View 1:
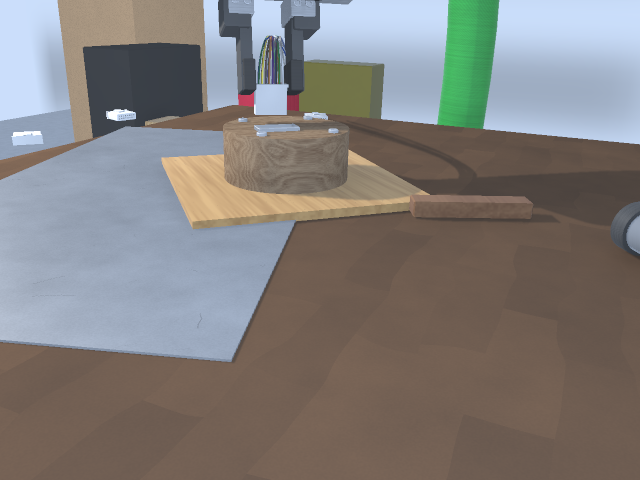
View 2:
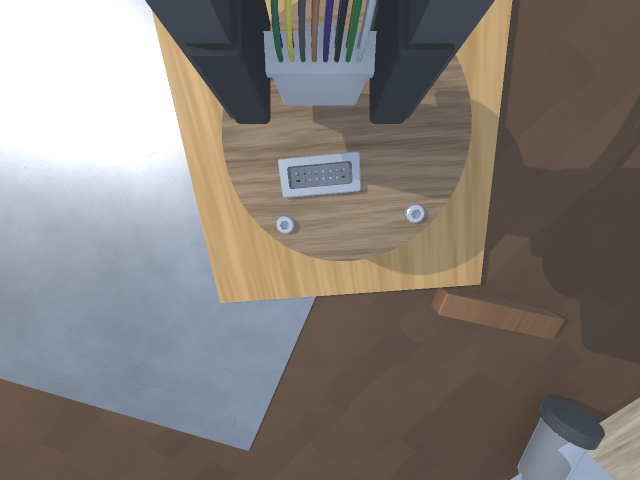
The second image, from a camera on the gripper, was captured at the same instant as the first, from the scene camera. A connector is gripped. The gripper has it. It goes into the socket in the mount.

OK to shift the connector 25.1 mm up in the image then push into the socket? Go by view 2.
No. That move goes the wrong way. Twist the connector 5.2° counterclockwise, as seen from its top. Move the connector 25.1 mm down in the image. Then push it straight in.
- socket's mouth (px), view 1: (276, 126)
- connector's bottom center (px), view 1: (270, 114)
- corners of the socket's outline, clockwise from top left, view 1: (258, 125), (291, 124), (294, 126), (261, 127)
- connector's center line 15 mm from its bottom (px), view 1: (270, 93)
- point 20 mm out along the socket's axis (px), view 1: (276, 96)
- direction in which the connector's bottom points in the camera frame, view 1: [-0.04, 0.94, 0.34]
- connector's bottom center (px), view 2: (320, 92)
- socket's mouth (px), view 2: (319, 175)
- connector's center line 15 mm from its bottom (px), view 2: (320, 68)
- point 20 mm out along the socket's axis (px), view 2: (318, 173)
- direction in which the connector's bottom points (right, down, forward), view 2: [0.00, -0.24, 0.97]
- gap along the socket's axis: 3.8 mm
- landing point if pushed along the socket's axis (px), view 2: (320, 97)
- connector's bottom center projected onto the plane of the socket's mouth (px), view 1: (270, 119)
